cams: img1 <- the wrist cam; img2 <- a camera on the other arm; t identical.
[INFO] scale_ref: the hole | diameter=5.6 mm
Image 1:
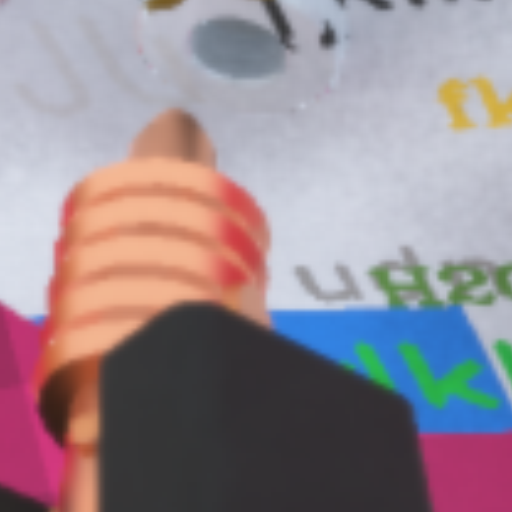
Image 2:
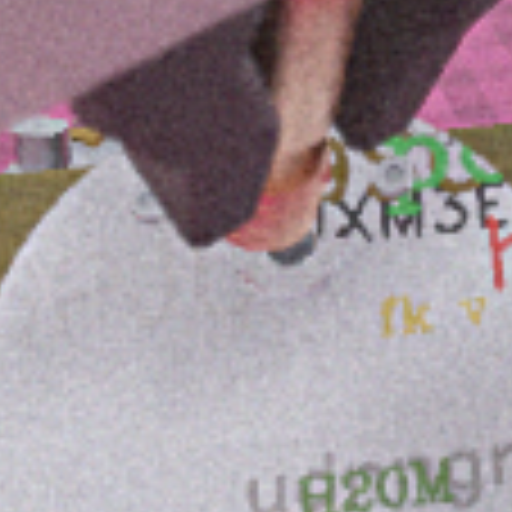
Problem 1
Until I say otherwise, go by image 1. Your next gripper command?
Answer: Tilt the held part's back end 5° to the left and 9° further from the camera, pivoting on its tip. Move the held part 2 mm to the right and 2 mm nearer to the camera. Then slide it straight in.
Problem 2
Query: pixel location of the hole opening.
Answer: (236, 52)
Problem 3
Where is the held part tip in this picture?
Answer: (176, 125)
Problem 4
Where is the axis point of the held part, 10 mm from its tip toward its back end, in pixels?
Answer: (161, 259)
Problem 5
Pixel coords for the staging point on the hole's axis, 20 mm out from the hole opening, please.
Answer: (169, 352)
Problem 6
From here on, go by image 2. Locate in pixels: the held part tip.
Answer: (257, 235)
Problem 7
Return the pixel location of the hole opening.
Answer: (289, 240)
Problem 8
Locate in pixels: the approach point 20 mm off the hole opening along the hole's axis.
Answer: (275, 174)
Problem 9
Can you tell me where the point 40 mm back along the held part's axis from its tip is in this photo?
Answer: (288, 44)
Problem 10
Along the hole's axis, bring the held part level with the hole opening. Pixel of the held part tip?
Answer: (260, 249)
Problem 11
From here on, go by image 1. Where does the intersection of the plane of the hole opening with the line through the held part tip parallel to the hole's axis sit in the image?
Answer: (191, 63)
